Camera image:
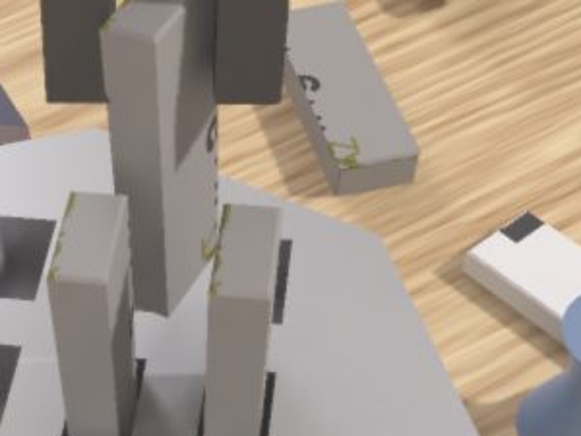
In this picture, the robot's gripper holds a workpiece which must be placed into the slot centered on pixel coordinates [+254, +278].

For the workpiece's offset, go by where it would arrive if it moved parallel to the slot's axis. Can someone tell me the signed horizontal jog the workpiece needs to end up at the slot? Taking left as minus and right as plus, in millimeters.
+17 mm
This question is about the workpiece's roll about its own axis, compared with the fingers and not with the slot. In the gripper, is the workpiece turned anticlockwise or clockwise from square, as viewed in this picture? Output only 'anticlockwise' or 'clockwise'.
clockwise
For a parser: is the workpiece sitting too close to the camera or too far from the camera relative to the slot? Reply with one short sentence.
It is too close to the camera.
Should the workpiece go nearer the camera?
No
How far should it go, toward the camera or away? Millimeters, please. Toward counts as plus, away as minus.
-11 mm
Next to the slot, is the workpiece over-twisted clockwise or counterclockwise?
clockwise
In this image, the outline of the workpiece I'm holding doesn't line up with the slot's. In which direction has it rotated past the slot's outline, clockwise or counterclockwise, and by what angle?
Clockwise, 21°.
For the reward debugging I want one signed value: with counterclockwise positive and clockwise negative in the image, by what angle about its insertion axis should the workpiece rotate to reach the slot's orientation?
21°
